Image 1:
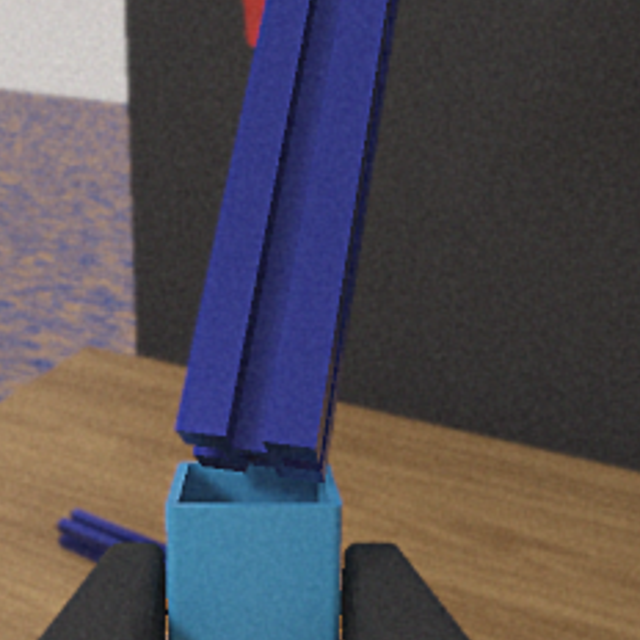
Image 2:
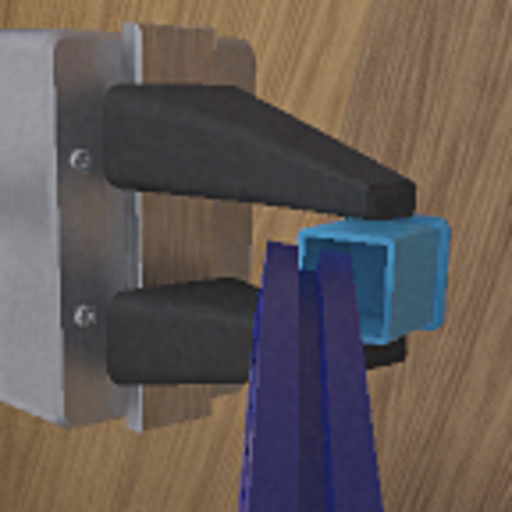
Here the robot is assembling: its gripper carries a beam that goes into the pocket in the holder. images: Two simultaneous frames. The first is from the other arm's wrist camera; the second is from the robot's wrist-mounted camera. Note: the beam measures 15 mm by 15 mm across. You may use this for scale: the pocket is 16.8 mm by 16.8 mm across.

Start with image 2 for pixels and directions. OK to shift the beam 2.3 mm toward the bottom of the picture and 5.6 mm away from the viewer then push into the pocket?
Not yet. That move goes the wrong way. Swing the beam's rear end 20° toward the top of the picture and 23° away from the viewer, pivoting on its tip. Turn it 11° anticlockwise, as seen from its rear end. Shift the beam 2.3 mm toward the bottom of the picture and 5.6 mm toward the viewer. Then slide it straight in.
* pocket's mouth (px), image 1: [253, 482]
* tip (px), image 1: [253, 458]
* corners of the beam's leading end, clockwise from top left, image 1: [174, 429], [315, 448], [324, 483], [201, 466]
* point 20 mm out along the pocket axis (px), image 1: [253, 313]
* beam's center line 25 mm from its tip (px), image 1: [290, 258]
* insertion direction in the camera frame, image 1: [0.00, 0.98, 0.19]
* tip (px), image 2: [301, 286]
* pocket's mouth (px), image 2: [342, 286]
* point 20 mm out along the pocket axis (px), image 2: [289, 304]
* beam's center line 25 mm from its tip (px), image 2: [302, 341]
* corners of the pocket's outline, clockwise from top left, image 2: [303, 235], [387, 245], [382, 338], [300, 325]
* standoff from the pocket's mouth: 4.5 mm
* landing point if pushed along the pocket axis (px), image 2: [313, 282]
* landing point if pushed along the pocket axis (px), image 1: [253, 497]
